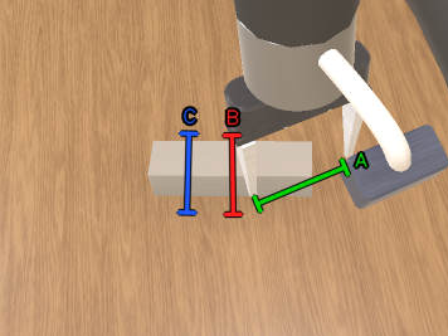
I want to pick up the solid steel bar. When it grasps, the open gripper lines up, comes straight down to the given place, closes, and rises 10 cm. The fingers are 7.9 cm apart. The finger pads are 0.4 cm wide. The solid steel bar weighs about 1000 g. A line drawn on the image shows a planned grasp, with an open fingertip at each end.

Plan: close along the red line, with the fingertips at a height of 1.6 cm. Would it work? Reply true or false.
true
